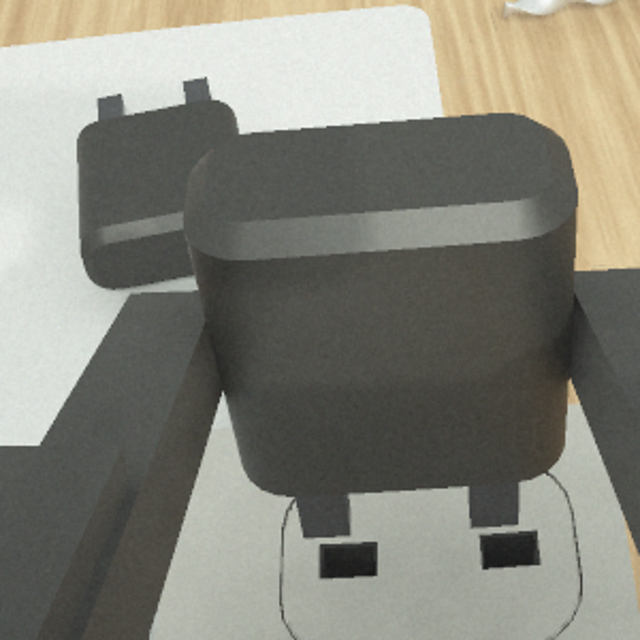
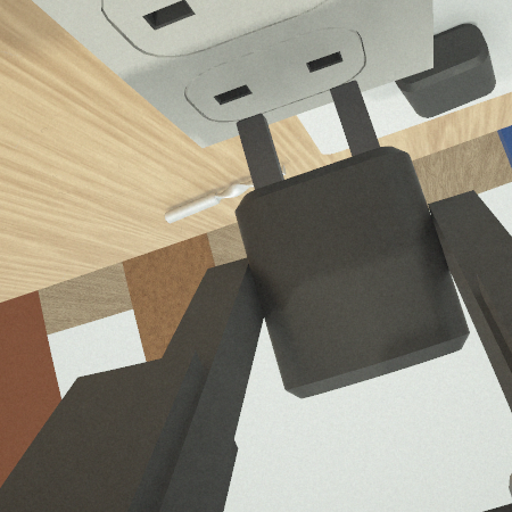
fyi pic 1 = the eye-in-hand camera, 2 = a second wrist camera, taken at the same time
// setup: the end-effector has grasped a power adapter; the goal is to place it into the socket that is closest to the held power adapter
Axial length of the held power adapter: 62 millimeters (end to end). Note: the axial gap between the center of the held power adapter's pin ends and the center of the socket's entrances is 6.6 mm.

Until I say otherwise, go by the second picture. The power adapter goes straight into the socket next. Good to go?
No. Move the power adapter 2.3 mm left and 1.1 mm towards the camera. Then guide it straight in.
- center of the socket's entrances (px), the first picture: (429,555)
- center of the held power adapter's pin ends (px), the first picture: (410,522)
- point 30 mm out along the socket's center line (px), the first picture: (419,419)
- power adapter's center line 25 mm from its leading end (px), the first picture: (399,404)
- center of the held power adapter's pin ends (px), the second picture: (296,102)
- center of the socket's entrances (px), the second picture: (278,78)
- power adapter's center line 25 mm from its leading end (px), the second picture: (330,207)
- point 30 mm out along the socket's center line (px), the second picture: (317,202)
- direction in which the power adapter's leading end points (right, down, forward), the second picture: [-0.28, -0.92, 0.29]
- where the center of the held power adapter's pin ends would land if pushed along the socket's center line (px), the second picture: (288,77)
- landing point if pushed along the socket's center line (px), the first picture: (412,548)
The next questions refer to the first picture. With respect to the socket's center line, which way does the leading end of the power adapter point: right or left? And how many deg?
0.0°
